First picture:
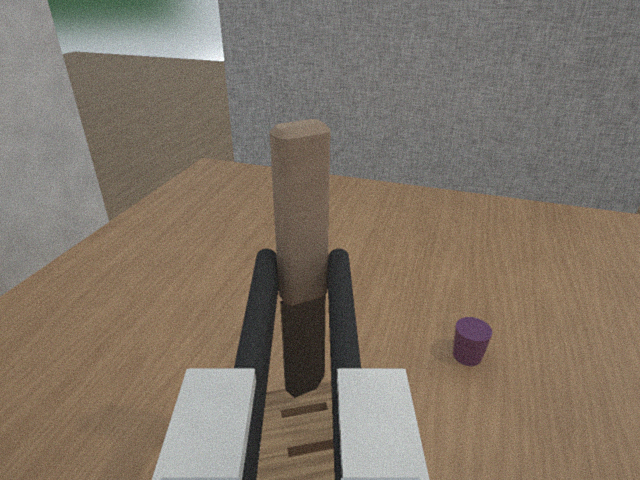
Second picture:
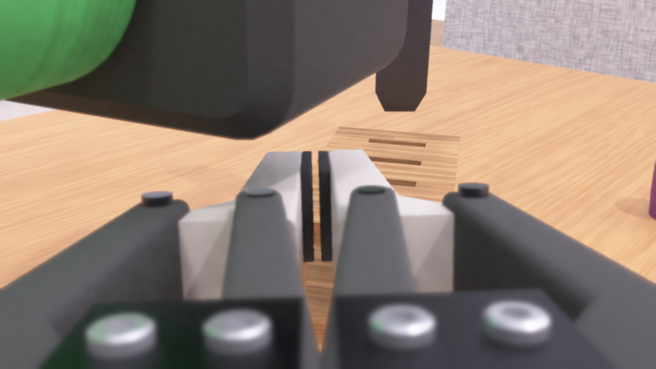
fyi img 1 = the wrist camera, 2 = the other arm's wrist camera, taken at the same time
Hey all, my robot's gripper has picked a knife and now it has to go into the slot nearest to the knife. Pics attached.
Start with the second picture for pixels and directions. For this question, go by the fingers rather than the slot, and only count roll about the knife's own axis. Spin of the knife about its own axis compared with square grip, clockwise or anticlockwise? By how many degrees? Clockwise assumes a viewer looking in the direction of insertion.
27 deg anticlockwise
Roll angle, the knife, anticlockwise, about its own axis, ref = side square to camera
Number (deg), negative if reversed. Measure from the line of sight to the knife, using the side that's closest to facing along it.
+9
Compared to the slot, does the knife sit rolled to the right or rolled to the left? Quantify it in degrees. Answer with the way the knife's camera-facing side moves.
15 deg right
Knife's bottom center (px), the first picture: (305, 392)
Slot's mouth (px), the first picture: (304, 409)
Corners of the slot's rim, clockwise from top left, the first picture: (280, 410), (326, 401), (328, 409), (281, 418)
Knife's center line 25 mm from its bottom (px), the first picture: (304, 357)
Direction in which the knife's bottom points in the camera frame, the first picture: [0.00, 0.85, 0.53]
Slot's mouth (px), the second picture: (396, 142)
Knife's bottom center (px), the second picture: (399, 111)
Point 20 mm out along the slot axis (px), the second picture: (399, 96)
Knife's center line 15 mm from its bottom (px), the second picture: (401, 75)
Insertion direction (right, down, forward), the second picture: [-0.02, 0.92, 0.38]
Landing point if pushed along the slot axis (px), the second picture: (397, 143)
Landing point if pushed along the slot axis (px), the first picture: (305, 411)
